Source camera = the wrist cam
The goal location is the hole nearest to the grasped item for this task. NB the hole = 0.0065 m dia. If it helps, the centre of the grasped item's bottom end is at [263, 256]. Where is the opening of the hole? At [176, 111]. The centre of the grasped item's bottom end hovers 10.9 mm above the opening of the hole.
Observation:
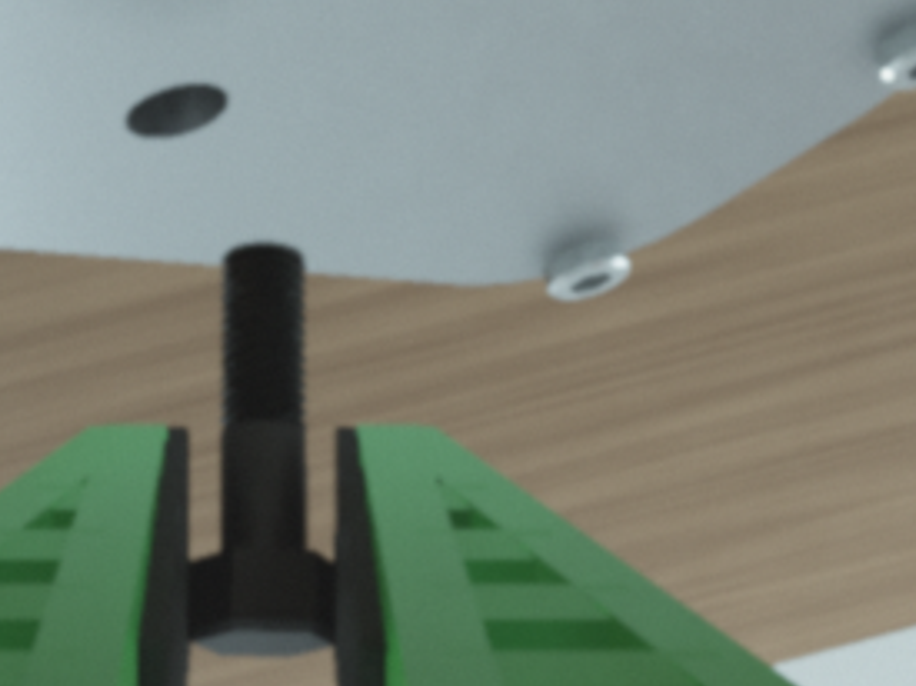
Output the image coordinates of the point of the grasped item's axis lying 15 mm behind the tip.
[263, 507]
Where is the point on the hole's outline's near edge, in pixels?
[169, 87]
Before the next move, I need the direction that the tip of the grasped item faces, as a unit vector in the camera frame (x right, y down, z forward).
[0.00, -0.94, 0.35]
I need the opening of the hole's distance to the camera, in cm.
12.2 cm
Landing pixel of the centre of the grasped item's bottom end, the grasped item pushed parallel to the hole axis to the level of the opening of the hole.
[217, 95]
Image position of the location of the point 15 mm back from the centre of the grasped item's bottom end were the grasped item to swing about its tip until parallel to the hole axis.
[332, 497]
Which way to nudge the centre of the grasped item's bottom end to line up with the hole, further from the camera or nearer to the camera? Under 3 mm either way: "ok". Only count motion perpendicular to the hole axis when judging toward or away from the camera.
ok
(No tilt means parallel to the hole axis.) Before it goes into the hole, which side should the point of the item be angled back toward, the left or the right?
It should be angled back toward the left.
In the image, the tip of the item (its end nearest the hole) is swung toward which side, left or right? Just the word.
right
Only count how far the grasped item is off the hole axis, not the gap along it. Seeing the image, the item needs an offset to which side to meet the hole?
The left
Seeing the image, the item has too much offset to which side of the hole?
The right
